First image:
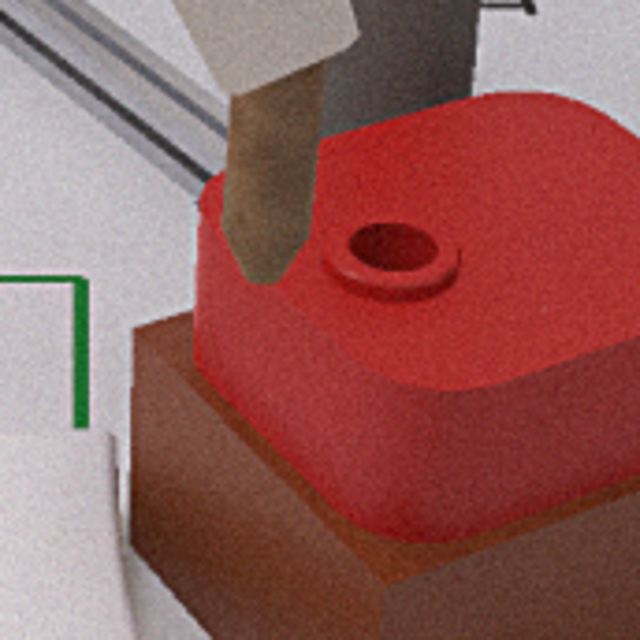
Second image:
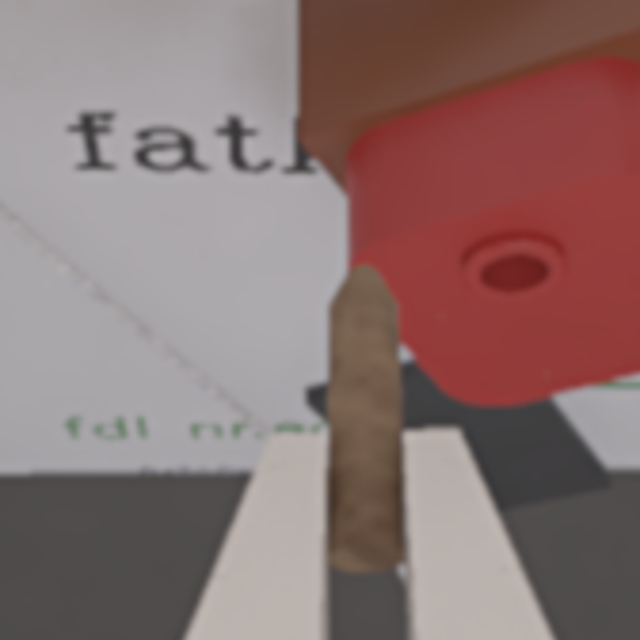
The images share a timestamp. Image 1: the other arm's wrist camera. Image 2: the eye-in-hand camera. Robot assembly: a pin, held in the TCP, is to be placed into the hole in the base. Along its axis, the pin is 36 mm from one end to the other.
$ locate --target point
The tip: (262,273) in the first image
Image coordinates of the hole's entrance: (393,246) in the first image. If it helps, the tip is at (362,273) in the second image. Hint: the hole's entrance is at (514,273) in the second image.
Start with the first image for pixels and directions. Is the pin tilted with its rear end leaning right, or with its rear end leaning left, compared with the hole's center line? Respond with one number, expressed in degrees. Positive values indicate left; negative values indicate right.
-0.4
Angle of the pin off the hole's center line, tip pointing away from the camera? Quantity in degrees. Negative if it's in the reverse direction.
0.7
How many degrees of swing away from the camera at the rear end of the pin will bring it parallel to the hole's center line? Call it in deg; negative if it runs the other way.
0.7
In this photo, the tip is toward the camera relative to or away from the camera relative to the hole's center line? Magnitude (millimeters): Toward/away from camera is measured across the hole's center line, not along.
24 mm toward
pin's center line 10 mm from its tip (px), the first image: (269,180)
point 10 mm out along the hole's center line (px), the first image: (403,161)
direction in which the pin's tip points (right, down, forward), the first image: [-0.03, 0.69, 0.72]
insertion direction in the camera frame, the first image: [-0.02, 0.70, 0.71]
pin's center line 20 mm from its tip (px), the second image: (364,422)
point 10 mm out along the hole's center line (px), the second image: (521,336)
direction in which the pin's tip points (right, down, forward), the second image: [-0.03, -0.84, 0.55]
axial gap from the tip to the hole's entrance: 11 mm
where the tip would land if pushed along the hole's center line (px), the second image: (360,203)
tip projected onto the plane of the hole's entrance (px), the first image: (255,366)
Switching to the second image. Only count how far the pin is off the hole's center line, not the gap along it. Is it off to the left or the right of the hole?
left
